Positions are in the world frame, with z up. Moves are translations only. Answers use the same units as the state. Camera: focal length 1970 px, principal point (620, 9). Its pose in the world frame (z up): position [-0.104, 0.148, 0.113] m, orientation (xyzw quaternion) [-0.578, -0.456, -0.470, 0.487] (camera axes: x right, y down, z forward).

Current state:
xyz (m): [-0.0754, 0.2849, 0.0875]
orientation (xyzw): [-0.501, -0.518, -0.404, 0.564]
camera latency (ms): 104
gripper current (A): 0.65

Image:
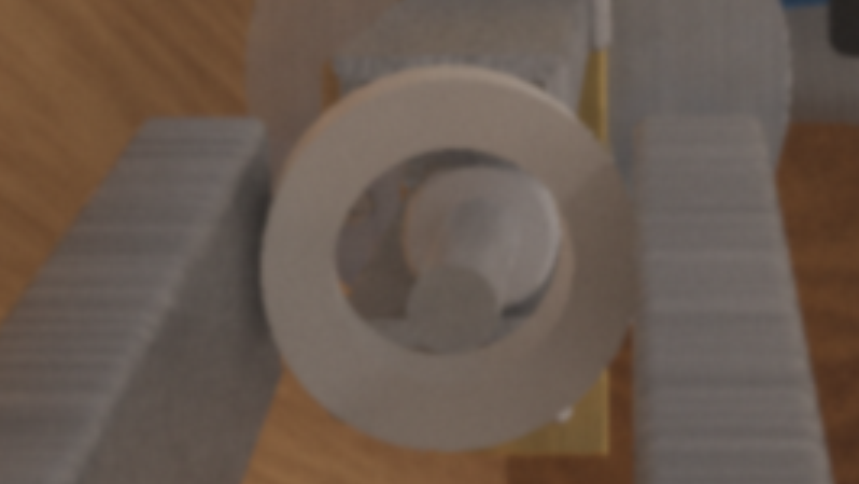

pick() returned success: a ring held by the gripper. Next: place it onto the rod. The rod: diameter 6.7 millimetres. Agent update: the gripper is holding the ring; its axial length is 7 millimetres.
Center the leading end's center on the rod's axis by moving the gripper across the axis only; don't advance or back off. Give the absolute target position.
[-0.0700, 0.2849, 0.0869]

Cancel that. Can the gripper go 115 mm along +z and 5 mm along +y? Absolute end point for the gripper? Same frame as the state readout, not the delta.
[-0.0754, 0.2899, 0.2025]

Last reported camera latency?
104 ms
